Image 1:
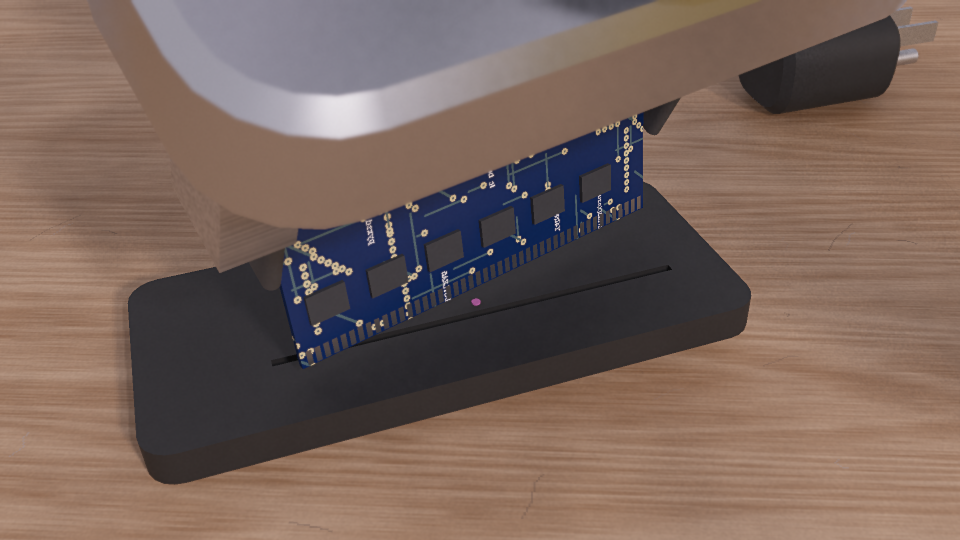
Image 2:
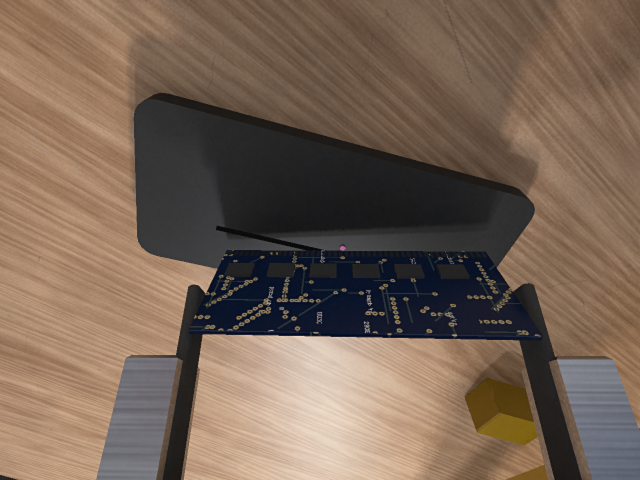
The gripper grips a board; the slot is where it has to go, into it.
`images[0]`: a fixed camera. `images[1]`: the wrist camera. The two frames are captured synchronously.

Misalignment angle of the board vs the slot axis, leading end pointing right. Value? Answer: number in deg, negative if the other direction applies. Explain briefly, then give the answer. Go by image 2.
Leading end at (353, 252)
30 mm back along its center line: (358, 307)
If it were straight, that would be at (360, 312)
The difference has a component of 1.7 px left
At about 3.43 px/mm, that's 1.7 / 3.43 = 0.5 mm
Its rear end leans asin(0.5 / 30) = 1° that way, so its leading end points right
Answer: 1
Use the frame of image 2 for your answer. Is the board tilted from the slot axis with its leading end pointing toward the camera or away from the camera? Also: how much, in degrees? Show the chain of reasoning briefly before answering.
Leading end at (353, 252)
30 mm back along its center line: (358, 307)
If it were straight, that would be at (360, 312)
The difference has a component of 4.9 px toward the camera
At about 2.43 px/mm, that's 4.9 / 2.43 = 2.0 mm
Its rear end leans asin(2.0 / 30) = 4° that way, so its leading end points away from the camera
Answer: 4° away
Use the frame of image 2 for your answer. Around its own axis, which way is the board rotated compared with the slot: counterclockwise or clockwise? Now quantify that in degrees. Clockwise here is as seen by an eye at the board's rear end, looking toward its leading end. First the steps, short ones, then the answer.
Across its leading end, its midline runs from (233, 251) to (478, 253)
Matched to the slot, that would run from (233, 222) to (466, 280)
So it's rolled about 16° counterclockwise
Answer: 16° counterclockwise
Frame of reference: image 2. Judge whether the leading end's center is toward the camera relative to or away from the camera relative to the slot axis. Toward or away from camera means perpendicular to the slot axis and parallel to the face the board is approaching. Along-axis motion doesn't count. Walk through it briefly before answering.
Image 2: leading end at (353, 252), slot at (339, 255)
Image 1: leading end at (486, 280), slot at (481, 312)
Let g be the gap along the axis, d the offset away from image 2's camera, and s the offset to the right in image 2
s ≈ 5.3 mm
In image 2 it looks -0.9 mm out along the axis: 0.6 g + 0.8 d - 0.03 s = -0.9
In image 1 it looks 7.3 mm out along the axis: 0.78 g - 0.49 d + 0.4 s = 7.3
Solving: g = 4.1 mm, d = -4.0 mm
Answer: Toward
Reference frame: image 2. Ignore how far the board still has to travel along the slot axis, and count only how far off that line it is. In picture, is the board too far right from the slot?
Yes
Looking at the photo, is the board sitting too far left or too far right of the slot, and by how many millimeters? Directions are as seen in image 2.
Too far right, 5.3 mm
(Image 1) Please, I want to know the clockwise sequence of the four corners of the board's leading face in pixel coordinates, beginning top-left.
(310, 361), (631, 209), (635, 211), (313, 365)
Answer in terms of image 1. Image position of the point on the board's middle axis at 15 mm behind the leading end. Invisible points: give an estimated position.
(480, 223)
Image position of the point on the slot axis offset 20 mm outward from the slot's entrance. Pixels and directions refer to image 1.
(478, 238)
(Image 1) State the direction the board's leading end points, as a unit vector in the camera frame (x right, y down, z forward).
[0.09, 0.83, 0.56]
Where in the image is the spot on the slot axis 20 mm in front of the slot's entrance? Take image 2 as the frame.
(341, 291)
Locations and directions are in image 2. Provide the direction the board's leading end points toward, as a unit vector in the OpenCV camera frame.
[0.05, -0.52, 0.85]
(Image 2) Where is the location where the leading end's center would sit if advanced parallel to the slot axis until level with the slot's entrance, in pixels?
(352, 245)
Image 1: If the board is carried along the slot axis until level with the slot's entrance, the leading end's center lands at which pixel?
(487, 294)
